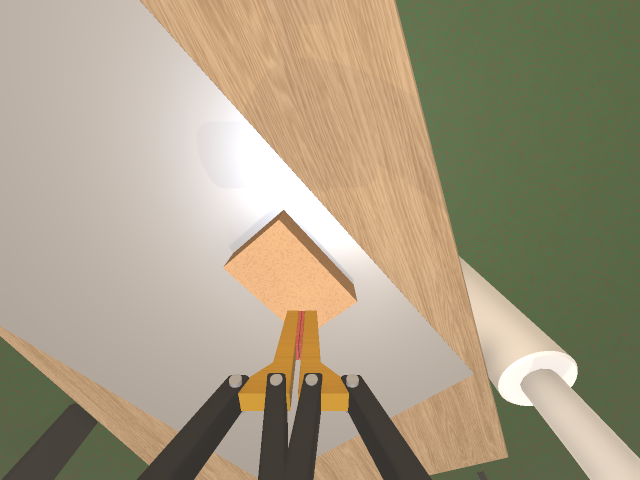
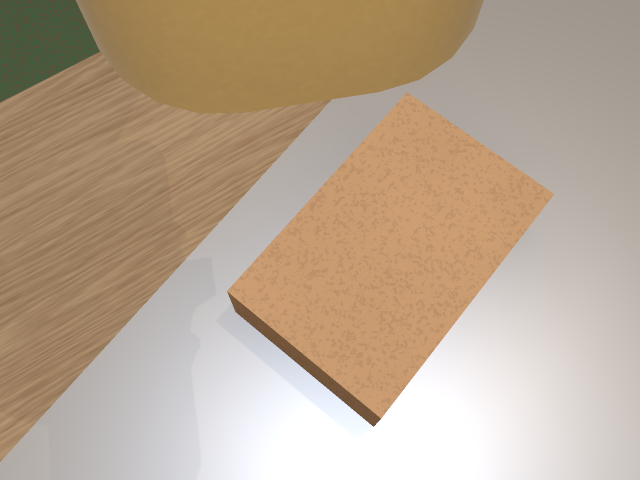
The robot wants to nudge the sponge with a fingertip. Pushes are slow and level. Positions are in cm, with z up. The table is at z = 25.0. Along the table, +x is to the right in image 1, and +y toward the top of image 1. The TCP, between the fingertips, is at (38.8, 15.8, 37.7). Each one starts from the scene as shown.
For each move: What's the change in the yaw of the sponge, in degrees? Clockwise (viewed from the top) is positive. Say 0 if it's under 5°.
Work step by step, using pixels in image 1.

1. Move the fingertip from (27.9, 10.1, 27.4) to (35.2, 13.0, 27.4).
Center of mass: (293, 276)
Path: (199, 295) to (272, 269)
Looking along the push, its line passes 1.9 cm left of the center of mass.
Pushing on the left turns it clockwise.
Answer: 22

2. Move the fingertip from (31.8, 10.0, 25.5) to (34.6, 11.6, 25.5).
Center of mass: (293, 276)
Path: (244, 286) to (270, 272)
Looking along the push, its line passes 1.2 cm left of the center of mass.
Pushing on the left turns it clockwise.
Answer: 10

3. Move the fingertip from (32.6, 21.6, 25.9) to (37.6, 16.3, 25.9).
Center of mass: (293, 276)
Path: (237, 174) to (297, 231)
Looking along the push, its line passes 3.5 cm left of the center of mass.
Pushing on the left turns it clockwise.
Answer: 16

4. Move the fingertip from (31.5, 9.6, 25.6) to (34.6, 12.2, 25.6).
Center of mass: (293, 276)
Path: (242, 289) to (269, 267)
Looking along the push, its line passes 2.0 cm left of the center of mass.
Pushing on the left turns it clockwise.
Answer: 17

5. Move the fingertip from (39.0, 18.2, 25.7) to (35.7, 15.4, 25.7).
Center of mass: (293, 276)
Path: (311, 211) to (277, 239)
Looking along the push, its line passes 3.7 cm right of the center of mass.
Pushing on the right turns it counterclockwise.
Answer: -21
